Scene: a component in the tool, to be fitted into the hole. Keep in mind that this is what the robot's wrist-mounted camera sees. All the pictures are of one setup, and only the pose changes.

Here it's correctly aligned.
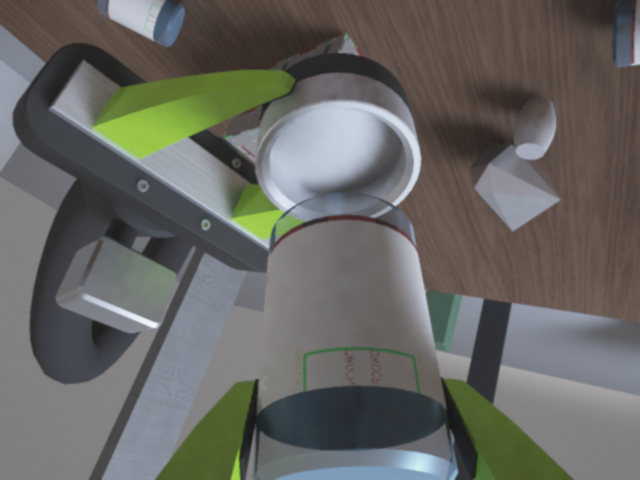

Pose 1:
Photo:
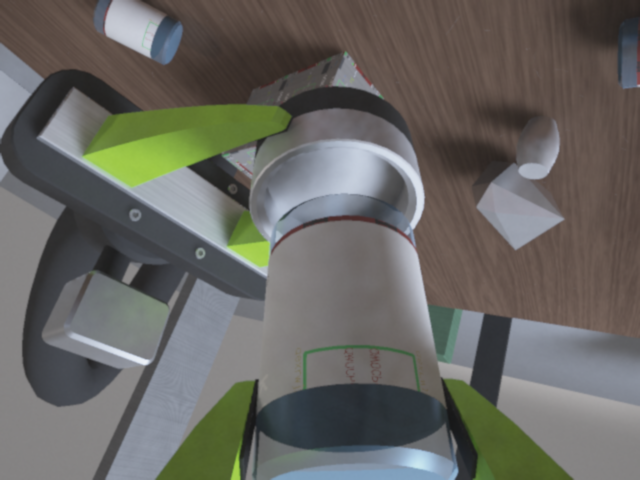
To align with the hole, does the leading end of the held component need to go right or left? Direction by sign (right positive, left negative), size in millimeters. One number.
-0.9
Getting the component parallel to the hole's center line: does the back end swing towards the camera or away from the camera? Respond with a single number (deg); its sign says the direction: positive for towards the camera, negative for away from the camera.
0.0
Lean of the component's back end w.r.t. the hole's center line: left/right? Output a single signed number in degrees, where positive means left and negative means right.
0.1
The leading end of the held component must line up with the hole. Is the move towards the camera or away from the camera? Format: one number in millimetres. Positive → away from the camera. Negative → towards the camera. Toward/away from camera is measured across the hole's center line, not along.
1.1
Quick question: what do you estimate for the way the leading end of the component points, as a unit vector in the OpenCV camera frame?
[-0.01, -0.76, 0.65]
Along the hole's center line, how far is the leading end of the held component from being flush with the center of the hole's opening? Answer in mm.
11.7 mm

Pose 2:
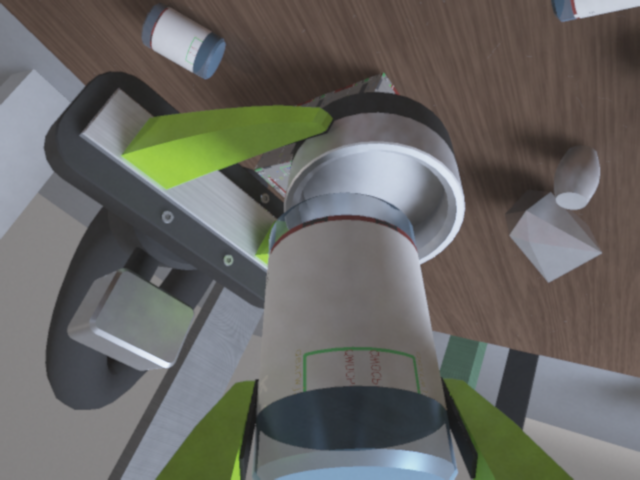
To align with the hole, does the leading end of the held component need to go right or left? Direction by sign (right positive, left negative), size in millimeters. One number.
8.1
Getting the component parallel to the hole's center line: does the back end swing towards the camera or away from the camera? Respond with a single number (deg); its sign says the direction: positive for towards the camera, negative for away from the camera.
4.3
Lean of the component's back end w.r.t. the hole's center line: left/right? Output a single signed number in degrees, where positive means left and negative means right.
-4.4
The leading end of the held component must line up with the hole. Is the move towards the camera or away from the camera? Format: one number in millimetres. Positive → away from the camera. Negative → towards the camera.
0.5
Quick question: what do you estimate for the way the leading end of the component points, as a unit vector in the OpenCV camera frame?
[-0.01, -0.77, 0.64]
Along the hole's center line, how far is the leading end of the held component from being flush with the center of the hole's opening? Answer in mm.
8.4 mm

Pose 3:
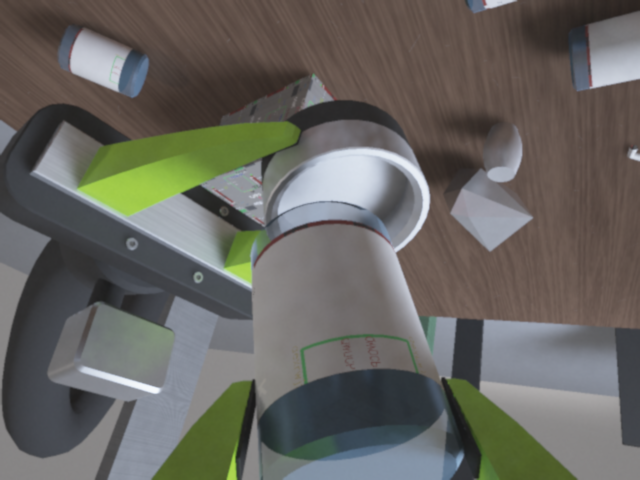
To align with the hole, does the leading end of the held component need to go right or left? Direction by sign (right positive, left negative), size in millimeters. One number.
9.4
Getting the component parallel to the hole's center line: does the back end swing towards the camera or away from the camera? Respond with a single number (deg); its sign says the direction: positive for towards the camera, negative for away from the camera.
-2.7
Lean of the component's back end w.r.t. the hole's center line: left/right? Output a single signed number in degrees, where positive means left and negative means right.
-0.9
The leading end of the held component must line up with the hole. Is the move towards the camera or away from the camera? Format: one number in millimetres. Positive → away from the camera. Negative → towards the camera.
3.4
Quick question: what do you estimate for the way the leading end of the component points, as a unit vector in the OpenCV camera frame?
[-0.13, -0.68, 0.72]
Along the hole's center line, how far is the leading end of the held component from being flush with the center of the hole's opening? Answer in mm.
13.4 mm

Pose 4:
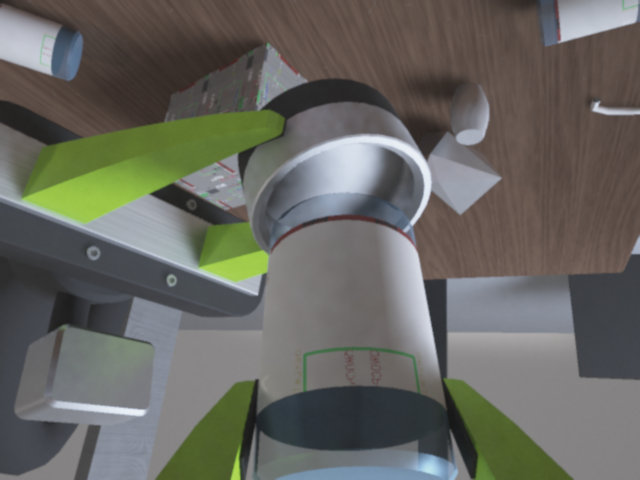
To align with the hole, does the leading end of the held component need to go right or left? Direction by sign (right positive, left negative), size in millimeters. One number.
3.0
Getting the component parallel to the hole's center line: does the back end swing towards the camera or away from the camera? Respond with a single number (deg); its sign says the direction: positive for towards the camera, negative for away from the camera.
-3.9
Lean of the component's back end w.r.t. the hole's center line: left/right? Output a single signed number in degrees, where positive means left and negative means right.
13.1
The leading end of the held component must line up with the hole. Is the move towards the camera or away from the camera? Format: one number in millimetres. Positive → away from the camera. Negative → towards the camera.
-3.3
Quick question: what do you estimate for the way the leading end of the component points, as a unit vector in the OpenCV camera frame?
[-0.01, -0.77, 0.64]
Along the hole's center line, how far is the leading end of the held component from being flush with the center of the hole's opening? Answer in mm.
5.1 mm

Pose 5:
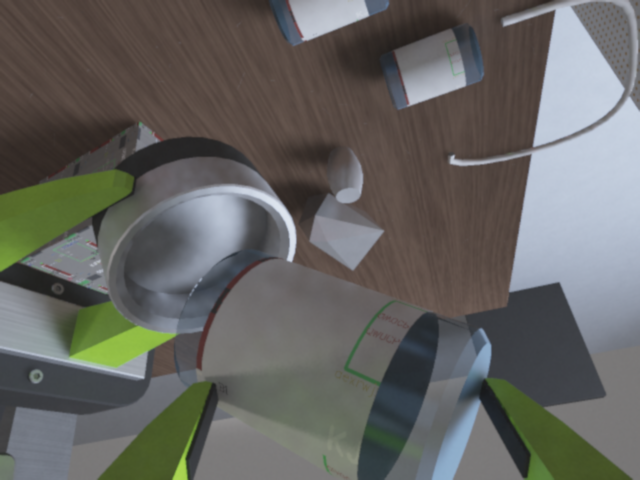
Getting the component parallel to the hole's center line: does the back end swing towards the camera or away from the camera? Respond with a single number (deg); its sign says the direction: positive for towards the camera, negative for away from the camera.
-4.7
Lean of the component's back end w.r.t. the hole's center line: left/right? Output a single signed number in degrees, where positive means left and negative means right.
-30.5
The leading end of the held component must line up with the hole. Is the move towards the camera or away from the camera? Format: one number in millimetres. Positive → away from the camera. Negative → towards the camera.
-7.1
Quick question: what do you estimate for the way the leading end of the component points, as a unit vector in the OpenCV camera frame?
[-0.83, -0.26, 0.49]
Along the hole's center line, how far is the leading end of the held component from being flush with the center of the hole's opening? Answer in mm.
11.8 mm

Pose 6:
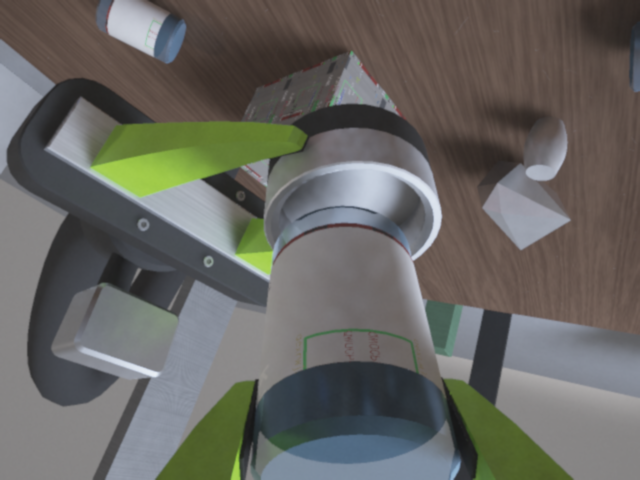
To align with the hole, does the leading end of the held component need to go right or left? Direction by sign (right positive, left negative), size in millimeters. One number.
3.5
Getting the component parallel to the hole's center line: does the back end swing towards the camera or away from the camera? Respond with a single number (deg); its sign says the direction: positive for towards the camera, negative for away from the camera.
-10.8
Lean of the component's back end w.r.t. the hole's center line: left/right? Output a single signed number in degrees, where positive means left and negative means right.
-0.7
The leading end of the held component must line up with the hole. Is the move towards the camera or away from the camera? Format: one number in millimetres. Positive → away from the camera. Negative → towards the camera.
-3.0
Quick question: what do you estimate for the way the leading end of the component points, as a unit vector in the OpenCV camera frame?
[-0.01, -0.63, 0.77]
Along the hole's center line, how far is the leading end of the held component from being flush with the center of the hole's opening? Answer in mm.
6.8 mm

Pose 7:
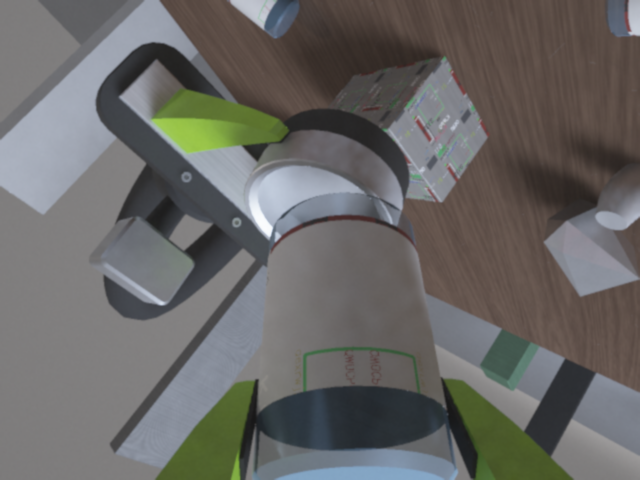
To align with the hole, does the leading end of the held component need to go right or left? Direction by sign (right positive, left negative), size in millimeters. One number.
-8.4
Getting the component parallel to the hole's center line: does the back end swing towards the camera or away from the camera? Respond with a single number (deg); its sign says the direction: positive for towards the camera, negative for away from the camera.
-6.3
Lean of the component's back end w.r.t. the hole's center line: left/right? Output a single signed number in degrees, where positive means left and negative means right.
-17.9
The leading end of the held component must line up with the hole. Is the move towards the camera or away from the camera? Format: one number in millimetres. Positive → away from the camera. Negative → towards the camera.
17.0
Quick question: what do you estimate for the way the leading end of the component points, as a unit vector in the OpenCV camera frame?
[-0.01, -0.77, 0.64]
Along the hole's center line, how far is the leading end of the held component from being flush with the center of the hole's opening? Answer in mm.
15.2 mm
